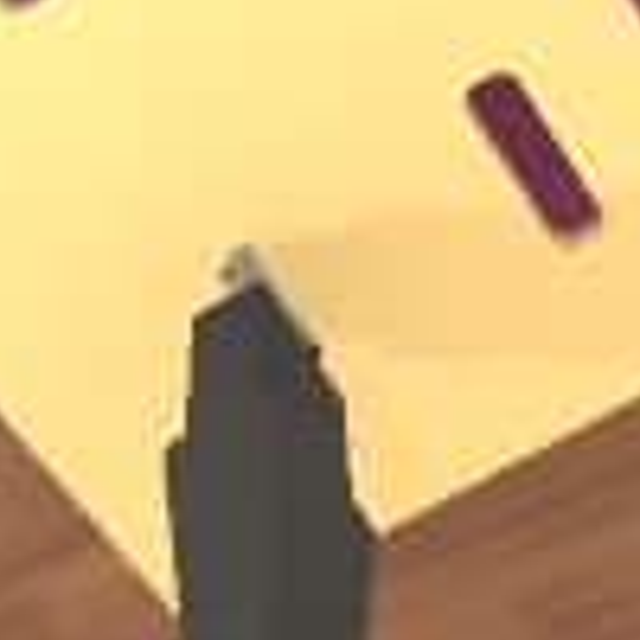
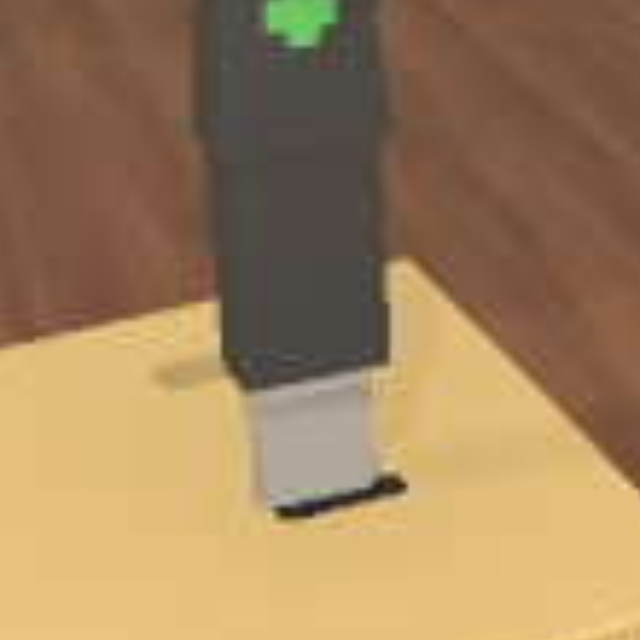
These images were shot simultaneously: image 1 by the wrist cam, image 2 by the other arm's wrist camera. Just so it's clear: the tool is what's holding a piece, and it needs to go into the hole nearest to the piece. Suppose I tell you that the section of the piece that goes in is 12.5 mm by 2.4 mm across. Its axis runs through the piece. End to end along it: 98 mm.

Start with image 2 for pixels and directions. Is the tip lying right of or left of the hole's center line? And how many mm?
Left, 2.5 mm

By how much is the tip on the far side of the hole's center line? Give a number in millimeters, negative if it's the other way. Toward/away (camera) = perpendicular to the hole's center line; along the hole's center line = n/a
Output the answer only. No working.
0.3

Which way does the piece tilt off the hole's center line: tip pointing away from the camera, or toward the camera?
Toward

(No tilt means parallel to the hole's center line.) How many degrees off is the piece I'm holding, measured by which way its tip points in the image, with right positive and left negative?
2°

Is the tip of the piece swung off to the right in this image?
Yes.
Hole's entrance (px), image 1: [272, 314]
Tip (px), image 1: [268, 295]
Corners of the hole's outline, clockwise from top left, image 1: [214, 271], [248, 251], [328, 357], [295, 376]
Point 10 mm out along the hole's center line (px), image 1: [266, 363]
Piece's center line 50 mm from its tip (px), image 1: [272, 568]
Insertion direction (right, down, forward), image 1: [-0.02, -0.53, 0.85]
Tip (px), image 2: [316, 492]
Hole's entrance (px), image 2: [340, 496]
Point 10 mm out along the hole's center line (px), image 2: [337, 414]
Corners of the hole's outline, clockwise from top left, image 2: [268, 503], [395, 470], [411, 490], [283, 524]
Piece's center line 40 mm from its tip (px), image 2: [290, 122]
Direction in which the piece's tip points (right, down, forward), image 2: [0.02, 0.82, 0.57]
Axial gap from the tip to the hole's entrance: 0.4 mm
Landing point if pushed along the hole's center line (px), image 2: [316, 496]
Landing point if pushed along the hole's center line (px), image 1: [268, 293]
